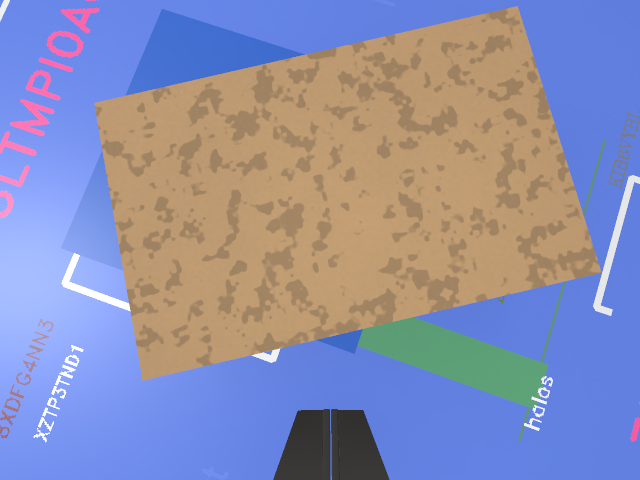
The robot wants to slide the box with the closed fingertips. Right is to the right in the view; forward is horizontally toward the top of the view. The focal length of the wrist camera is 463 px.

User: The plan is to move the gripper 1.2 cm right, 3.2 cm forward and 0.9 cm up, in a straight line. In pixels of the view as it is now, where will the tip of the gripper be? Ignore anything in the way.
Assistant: (392, 259)

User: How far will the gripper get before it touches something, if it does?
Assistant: About 1.9 cm

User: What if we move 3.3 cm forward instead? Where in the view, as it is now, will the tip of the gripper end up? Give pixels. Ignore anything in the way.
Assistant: (330, 257)
